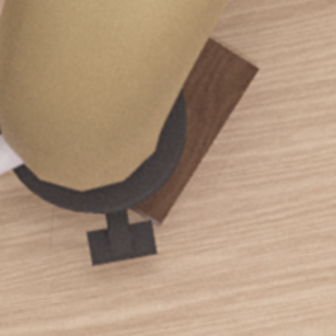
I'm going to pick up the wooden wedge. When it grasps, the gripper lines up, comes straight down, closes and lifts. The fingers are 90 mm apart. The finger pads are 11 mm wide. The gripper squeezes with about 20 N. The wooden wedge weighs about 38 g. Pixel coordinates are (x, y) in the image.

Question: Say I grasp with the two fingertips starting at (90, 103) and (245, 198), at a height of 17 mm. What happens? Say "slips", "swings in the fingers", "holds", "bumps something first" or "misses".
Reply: holds
